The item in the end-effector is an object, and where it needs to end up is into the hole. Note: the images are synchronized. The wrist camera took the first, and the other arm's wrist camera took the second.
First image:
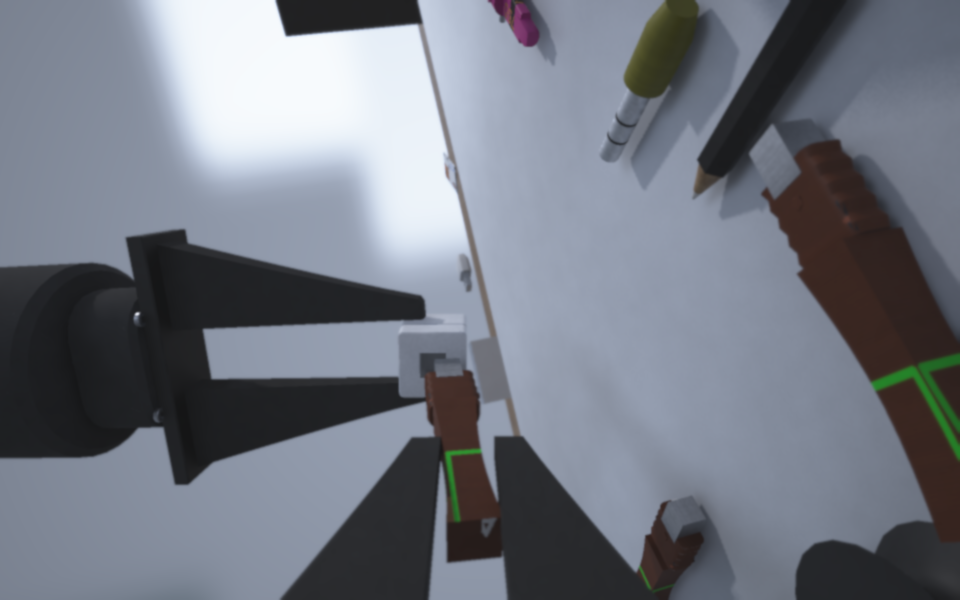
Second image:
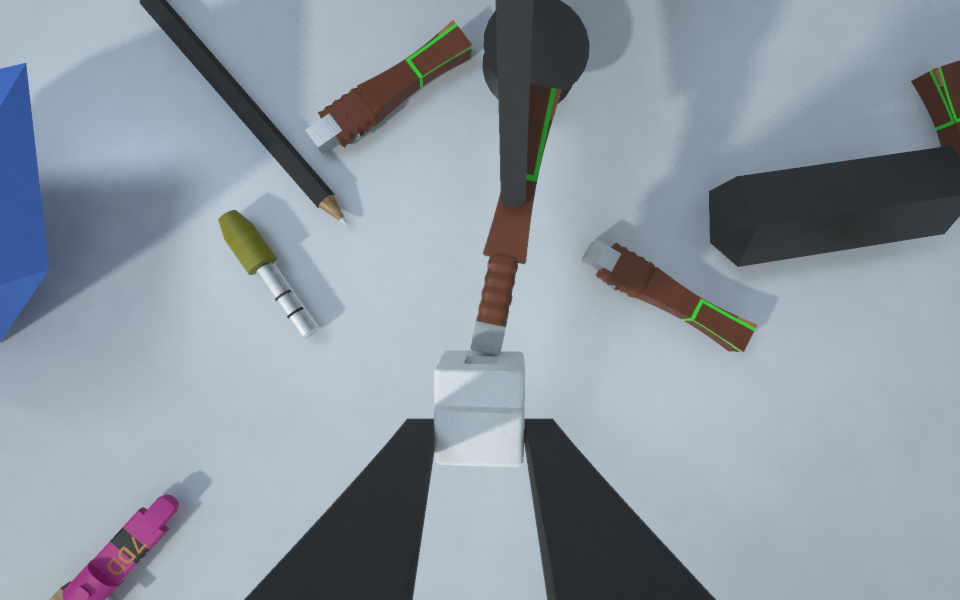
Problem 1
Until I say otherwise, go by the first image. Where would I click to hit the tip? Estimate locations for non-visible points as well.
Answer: [447, 368]
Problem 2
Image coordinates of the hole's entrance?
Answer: [432, 365]
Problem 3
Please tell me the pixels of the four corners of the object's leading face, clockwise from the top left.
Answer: [434, 358], [459, 357], [459, 378], [434, 380]
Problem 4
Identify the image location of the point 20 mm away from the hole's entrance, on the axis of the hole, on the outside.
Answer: [428, 389]
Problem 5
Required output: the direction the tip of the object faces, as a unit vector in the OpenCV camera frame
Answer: [-0.14, -0.40, 0.91]
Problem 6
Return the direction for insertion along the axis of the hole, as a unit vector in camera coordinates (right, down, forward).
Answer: [-0.02, -0.22, 0.97]
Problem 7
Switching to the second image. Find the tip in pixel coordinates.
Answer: [485, 351]
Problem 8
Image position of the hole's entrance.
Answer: [481, 360]
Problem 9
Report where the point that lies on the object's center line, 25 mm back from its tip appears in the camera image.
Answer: [504, 257]
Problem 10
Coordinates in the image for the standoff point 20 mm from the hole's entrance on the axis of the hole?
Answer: [482, 281]
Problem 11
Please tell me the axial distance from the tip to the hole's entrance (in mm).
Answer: 1.3 mm
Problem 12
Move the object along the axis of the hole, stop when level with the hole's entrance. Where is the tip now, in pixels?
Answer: [485, 355]
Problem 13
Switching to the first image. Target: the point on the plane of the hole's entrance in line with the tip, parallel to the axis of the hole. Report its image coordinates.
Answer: [447, 367]
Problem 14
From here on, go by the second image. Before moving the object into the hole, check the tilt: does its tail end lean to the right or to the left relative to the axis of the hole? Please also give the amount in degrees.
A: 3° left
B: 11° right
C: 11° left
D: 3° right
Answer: B
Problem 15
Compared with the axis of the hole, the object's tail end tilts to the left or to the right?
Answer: Right
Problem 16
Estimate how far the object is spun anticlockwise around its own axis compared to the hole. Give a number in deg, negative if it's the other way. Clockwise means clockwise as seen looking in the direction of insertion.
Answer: 0
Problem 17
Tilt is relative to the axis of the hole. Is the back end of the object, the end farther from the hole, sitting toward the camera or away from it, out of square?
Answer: Away from it
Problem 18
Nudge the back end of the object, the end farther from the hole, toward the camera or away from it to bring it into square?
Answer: Toward the camera
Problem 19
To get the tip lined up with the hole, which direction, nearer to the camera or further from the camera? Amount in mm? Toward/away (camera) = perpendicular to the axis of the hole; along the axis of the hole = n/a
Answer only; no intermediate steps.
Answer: Nearer, 4.5 mm
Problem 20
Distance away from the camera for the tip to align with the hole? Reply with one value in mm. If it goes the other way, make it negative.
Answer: -4.5
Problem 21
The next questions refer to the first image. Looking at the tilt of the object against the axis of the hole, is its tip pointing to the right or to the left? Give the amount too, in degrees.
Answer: Left, 8°
